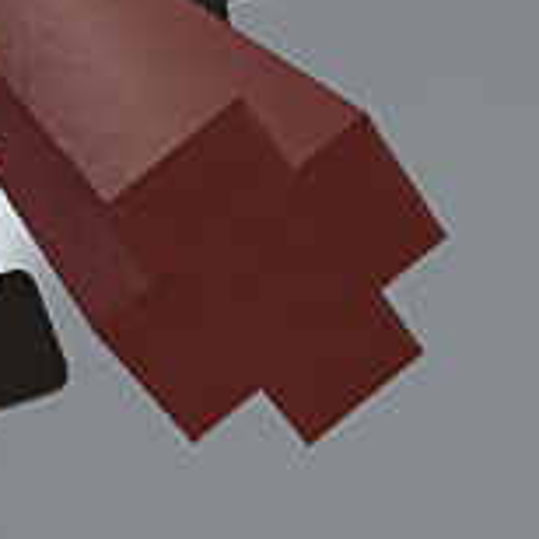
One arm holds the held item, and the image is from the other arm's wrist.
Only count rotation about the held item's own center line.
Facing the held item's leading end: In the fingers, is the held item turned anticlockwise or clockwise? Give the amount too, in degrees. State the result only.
23° anticlockwise

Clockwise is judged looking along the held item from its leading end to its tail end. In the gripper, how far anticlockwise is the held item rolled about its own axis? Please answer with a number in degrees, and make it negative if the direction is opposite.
23

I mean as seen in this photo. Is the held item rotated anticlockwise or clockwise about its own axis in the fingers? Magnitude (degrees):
23° anticlockwise
